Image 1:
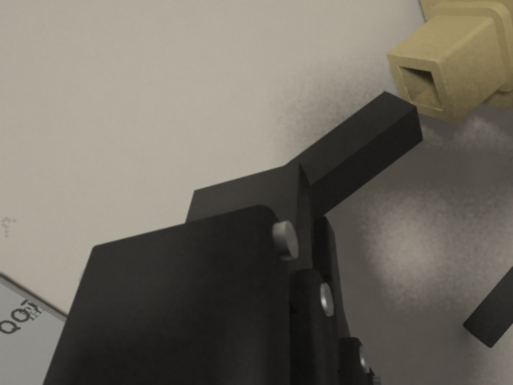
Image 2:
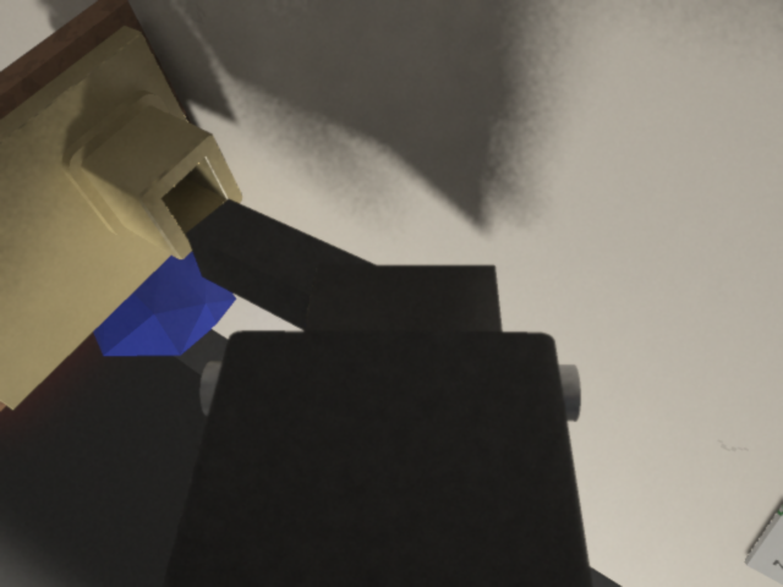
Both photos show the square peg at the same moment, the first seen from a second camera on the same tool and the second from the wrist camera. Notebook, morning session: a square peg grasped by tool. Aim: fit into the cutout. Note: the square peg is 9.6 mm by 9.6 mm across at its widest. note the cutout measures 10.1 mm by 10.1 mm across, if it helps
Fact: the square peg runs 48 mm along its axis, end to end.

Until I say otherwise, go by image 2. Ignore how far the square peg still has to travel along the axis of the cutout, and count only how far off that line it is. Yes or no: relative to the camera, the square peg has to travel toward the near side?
No
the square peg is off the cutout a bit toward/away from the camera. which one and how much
toward, 1.6 mm
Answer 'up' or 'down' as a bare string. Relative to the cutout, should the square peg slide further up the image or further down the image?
up
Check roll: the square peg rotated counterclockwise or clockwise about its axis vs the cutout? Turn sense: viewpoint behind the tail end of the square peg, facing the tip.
clockwise
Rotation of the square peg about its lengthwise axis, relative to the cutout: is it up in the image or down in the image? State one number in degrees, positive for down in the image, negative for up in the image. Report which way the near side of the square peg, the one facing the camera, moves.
-10
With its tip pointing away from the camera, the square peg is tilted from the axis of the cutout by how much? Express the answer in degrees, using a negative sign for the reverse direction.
-1
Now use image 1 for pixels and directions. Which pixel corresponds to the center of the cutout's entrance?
(419, 88)
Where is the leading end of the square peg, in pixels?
(405, 113)
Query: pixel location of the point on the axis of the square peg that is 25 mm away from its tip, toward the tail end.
(314, 182)
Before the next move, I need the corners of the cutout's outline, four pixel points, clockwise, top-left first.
(398, 66), (430, 72), (442, 110), (410, 102)
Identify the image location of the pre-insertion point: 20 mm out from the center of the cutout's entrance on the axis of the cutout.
(353, 141)
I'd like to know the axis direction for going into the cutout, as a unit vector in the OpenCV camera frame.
[0.78, -0.61, 0.11]
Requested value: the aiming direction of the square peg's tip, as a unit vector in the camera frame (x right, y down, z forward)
[0.80, -0.59, 0.07]
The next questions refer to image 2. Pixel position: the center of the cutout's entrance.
(196, 198)
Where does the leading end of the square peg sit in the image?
(212, 236)
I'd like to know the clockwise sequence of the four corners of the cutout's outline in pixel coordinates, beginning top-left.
(162, 198), (205, 157), (227, 199), (187, 238)
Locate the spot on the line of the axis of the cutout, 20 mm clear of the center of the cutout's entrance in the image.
(282, 244)
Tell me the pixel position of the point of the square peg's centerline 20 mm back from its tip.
(308, 283)
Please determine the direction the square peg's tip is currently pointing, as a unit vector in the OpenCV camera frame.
[-0.83, -0.38, 0.41]
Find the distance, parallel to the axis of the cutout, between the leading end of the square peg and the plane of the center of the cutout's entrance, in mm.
8.5 mm
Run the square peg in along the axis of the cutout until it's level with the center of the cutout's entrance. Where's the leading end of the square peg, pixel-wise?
(177, 217)
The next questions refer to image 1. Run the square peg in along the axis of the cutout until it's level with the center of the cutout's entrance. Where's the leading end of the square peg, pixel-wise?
(434, 90)
